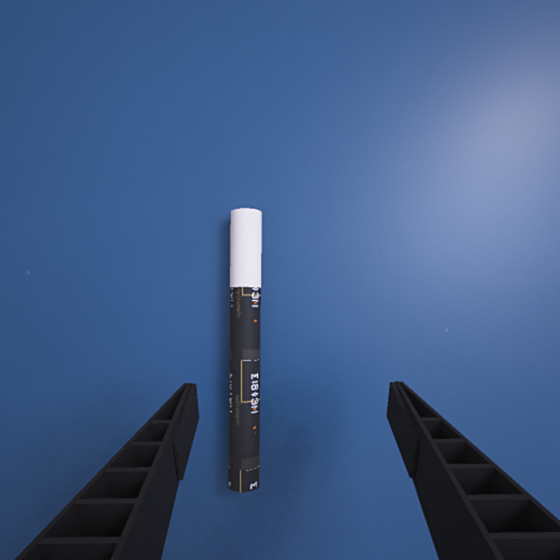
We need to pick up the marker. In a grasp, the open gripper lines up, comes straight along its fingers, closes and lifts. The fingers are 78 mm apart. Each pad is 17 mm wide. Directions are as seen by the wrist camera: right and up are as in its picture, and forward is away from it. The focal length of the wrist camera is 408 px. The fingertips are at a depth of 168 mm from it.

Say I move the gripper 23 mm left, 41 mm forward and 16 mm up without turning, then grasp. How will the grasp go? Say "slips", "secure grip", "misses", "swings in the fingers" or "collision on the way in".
secure grip

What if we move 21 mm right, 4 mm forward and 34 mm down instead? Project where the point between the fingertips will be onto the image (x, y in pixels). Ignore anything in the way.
(342, 477)

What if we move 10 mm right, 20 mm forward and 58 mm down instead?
(312, 512)

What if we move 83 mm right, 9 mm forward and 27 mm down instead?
(482, 455)
